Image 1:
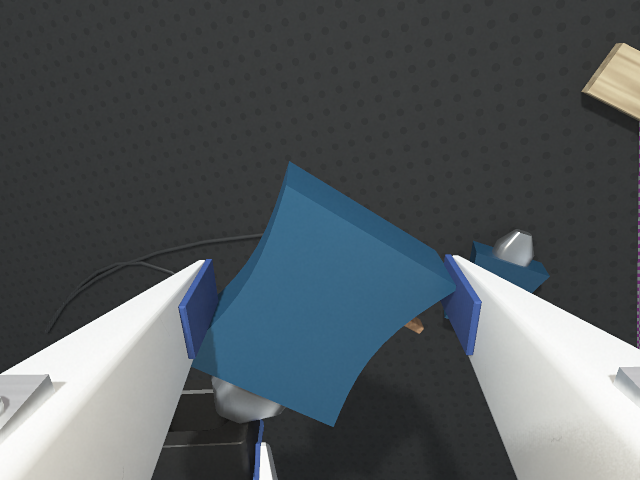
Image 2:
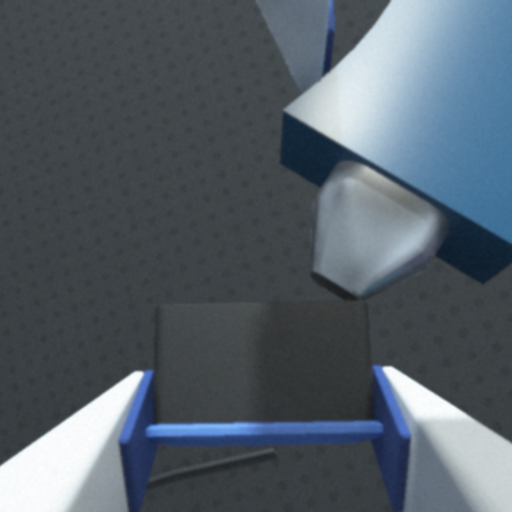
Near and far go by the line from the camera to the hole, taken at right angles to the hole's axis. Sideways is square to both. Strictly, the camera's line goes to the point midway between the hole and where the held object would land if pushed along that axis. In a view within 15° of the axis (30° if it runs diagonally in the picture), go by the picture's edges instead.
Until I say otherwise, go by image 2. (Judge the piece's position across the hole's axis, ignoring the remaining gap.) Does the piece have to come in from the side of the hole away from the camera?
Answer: No

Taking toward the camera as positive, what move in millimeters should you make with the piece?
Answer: -6 mm

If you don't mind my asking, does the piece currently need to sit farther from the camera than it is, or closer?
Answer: farther

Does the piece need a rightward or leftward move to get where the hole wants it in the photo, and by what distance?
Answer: Leftward, 17 mm

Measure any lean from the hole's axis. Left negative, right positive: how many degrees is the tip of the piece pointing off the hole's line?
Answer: -34°

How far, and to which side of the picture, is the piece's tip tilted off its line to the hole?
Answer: 34° to the left

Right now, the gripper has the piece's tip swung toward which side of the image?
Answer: Left
